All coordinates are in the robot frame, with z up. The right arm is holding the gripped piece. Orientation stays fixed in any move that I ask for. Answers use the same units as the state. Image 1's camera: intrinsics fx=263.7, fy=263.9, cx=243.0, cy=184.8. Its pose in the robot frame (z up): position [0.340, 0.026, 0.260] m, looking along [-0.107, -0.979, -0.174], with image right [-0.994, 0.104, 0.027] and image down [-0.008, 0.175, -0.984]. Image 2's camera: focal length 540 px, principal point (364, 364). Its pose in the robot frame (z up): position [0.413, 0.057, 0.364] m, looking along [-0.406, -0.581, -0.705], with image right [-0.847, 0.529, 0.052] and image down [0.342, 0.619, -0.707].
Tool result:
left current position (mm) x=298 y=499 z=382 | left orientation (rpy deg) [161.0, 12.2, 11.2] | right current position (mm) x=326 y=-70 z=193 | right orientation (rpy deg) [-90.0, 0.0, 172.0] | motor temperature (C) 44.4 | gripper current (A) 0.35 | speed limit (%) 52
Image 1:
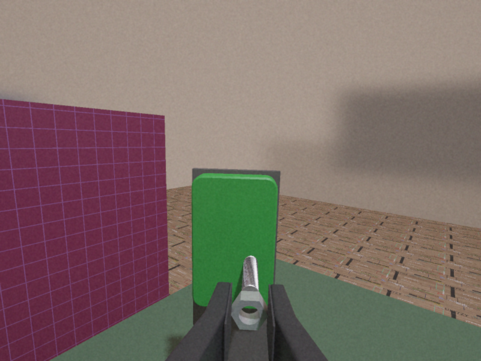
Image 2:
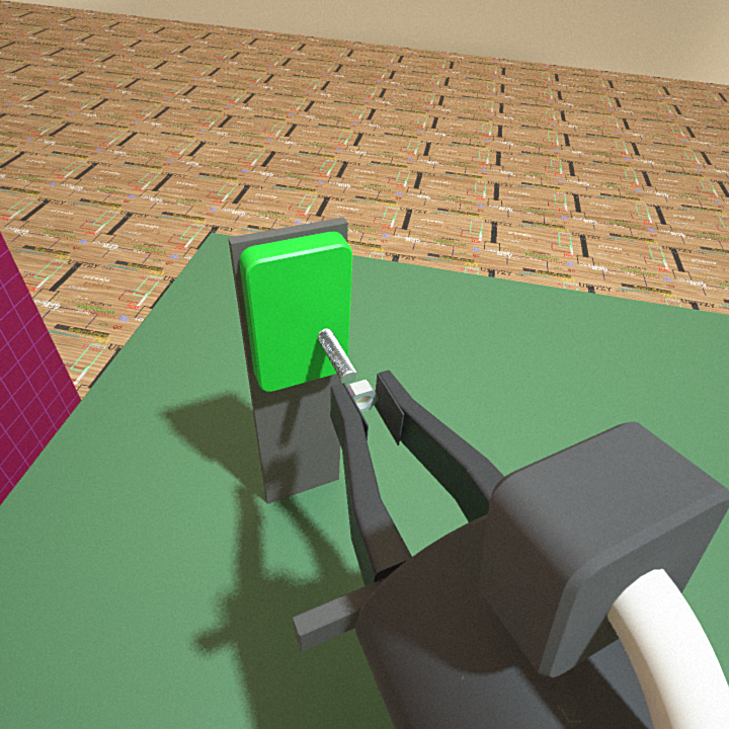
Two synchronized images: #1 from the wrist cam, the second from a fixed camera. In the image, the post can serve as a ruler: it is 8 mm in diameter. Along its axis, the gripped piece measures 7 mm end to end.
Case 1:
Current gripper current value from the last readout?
0.35 A
